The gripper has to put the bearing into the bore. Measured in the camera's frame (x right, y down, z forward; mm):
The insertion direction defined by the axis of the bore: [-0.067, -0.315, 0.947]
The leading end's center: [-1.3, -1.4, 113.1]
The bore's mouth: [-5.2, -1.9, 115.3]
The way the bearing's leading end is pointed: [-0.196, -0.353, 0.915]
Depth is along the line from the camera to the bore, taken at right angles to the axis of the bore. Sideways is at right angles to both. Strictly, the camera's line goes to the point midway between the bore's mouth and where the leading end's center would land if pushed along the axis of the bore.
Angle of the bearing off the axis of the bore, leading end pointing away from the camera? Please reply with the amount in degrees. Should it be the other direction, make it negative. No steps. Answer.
-4

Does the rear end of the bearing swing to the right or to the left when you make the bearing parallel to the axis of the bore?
left

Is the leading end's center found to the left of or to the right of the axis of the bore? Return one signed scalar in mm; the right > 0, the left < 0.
3.7
